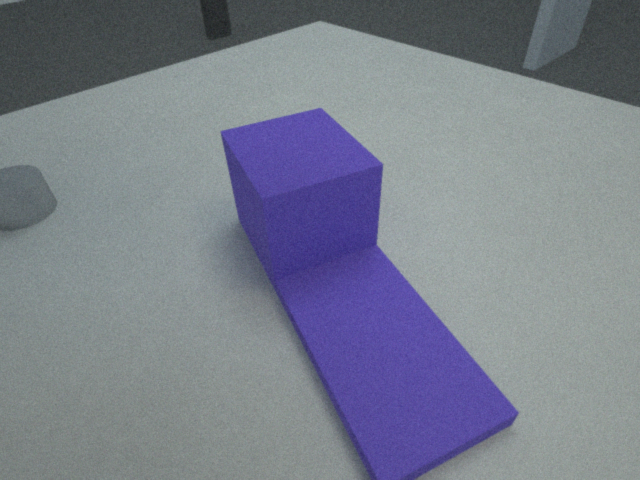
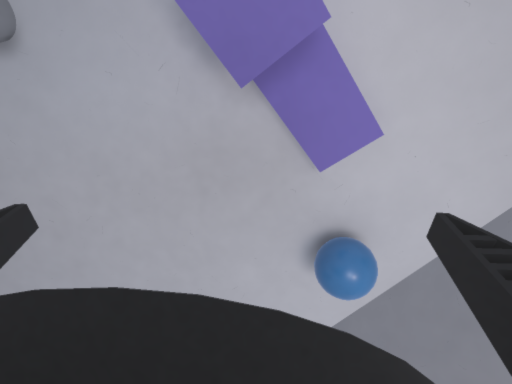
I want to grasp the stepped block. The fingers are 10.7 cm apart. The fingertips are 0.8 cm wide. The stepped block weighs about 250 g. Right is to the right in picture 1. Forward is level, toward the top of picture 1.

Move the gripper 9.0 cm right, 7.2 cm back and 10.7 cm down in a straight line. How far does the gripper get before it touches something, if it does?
All the way
